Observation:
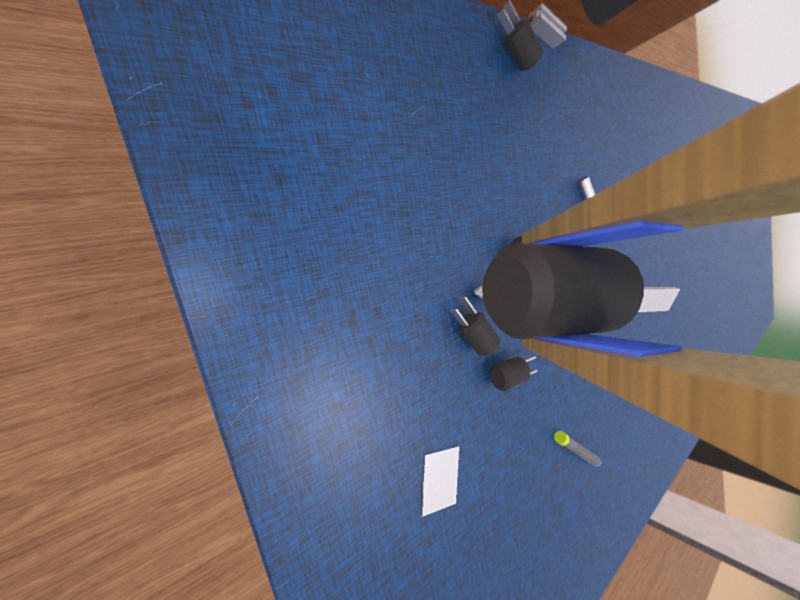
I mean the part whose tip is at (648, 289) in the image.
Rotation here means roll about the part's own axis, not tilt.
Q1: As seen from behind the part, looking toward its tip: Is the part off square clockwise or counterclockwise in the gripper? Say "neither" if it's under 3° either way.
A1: clockwise

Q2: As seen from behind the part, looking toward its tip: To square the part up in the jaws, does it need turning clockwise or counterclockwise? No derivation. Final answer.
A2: counterclockwise

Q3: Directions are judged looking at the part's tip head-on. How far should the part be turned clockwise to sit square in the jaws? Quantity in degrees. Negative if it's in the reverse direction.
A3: 24

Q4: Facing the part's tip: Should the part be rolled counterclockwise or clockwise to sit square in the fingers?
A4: clockwise
